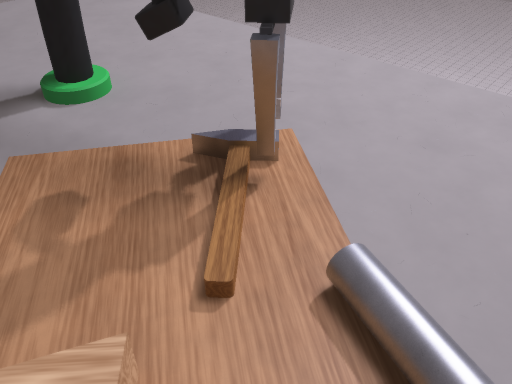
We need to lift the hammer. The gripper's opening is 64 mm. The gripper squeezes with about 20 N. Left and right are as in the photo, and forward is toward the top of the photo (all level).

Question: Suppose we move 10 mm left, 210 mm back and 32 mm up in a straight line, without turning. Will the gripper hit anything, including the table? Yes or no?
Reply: No
